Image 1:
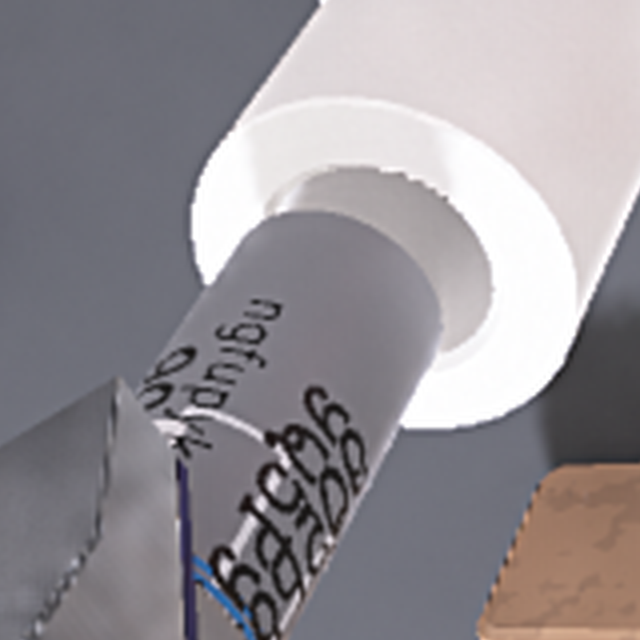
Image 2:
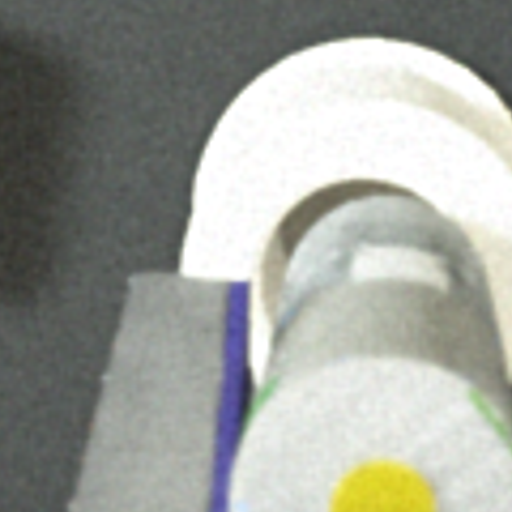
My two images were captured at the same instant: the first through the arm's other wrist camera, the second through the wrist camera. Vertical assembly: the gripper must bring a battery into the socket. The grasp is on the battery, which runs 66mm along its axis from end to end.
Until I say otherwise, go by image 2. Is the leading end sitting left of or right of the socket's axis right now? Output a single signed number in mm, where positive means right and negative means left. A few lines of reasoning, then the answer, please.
Leading end at (387, 298), socket at (364, 284)
Gap along the axis ≈ 6.6 mm
Pushed straight in, it lands at (387, 284)
Its miss has a component of 22.8 px right
Scale that way ≈ 10.98 px/mm
Offset = 22.8 / 10.98 = 2.1 mm
Final answer: 2.1
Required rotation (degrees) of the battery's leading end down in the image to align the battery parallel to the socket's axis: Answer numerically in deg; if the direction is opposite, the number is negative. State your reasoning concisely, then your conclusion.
Leading end at (387, 298)
50 mm back along its center line: (384, 443)
If it were straight, that would be at (385, 448)
The difference has a component of 4.9 px up in the image
At about 14.52 px/mm, that's 4.9 / 14.52 = 0.3 mm
Its back end leans asin(0.3 / 50) = 0° that way
Final answer: 0
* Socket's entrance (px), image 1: (376, 273)
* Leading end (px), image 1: (334, 301)
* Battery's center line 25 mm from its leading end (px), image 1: (211, 508)
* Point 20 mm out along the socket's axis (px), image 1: (287, 427)
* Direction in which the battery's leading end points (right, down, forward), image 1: [0.42, -0.62, 0.66]
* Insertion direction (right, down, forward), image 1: [0.42, -0.62, 0.66]
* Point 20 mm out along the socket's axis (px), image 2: (361, 331)
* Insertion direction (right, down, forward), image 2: [0.00, -0.27, 0.96]
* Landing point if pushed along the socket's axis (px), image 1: (362, 254)
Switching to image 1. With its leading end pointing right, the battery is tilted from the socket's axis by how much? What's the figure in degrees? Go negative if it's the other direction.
0
